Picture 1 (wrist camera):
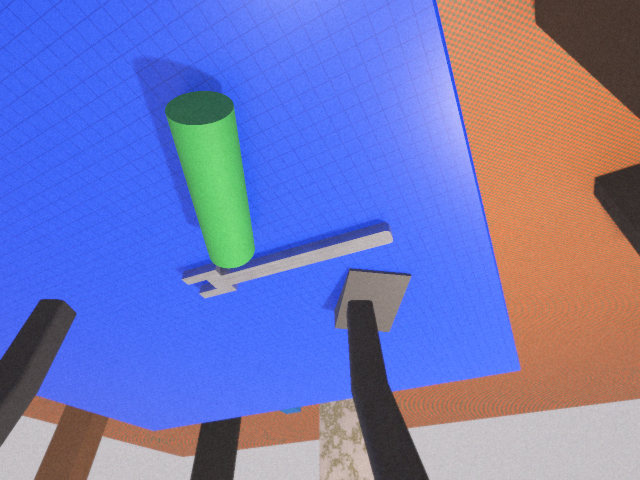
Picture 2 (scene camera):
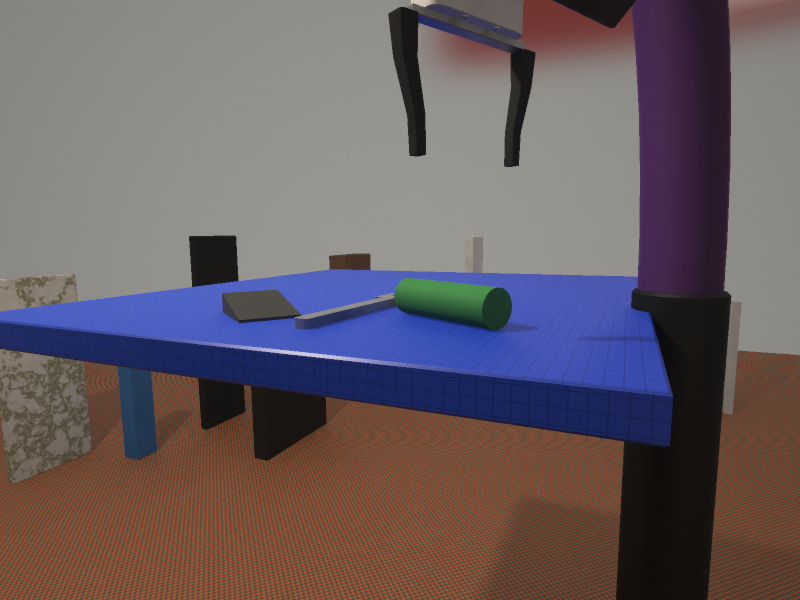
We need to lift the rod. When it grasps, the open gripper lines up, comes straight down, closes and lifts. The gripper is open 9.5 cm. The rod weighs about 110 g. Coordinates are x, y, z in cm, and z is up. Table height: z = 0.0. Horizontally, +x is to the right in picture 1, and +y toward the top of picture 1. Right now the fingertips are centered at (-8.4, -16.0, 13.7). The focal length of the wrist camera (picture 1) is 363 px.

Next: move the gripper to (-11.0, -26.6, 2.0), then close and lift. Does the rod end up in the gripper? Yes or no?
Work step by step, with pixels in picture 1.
Open fingertips: (175, 246) and (298, 246)
Their height above the table: 2.0 cm
Way in: clear.
The fingers overlap it by 1.6 cm from their tips.
Width at the pads: 3.5 cm
Once gripped, the pads press on it about 5° from head-on.
Weight: about 110 g
Center of mass: (218, 192), 5.4 cm horizontally from the middle of where it's gripped
The pads can hold that.
Answer: Yes
